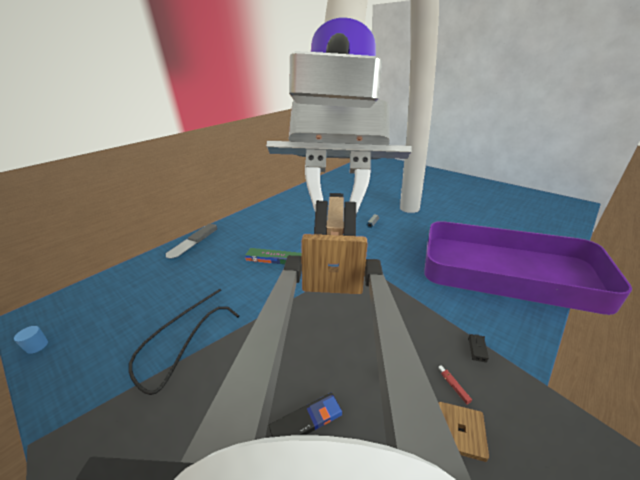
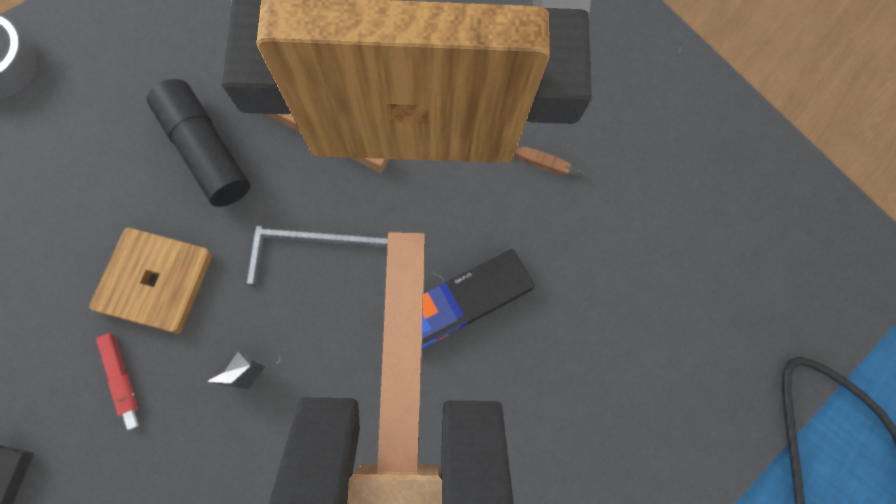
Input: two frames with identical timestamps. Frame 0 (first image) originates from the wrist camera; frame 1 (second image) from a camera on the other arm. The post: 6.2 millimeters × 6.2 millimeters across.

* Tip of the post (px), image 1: (333, 260)
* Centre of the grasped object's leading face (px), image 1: (333, 262)
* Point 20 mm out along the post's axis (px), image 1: (332, 277)
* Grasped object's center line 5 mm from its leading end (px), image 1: (333, 266)
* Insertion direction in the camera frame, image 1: [0.04, -0.48, 0.88]
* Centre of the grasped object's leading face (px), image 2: (408, 114)
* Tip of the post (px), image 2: (407, 237)
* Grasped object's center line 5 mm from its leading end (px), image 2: (409, 86)
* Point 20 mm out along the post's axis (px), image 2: (411, 132)
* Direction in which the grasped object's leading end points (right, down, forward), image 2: [-0.02, 0.97, -0.23]
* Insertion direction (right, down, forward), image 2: [-0.02, 0.97, -0.23]
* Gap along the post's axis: 18.1 mm
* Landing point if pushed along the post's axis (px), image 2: (404, 219)
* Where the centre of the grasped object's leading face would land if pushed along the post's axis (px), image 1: (334, 247)
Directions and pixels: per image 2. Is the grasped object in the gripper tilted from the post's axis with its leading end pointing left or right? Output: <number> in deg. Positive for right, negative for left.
0
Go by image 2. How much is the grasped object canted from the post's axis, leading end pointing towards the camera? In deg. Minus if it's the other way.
0
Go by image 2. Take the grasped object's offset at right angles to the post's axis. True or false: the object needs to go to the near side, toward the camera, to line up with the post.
False
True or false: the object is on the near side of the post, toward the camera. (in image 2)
True
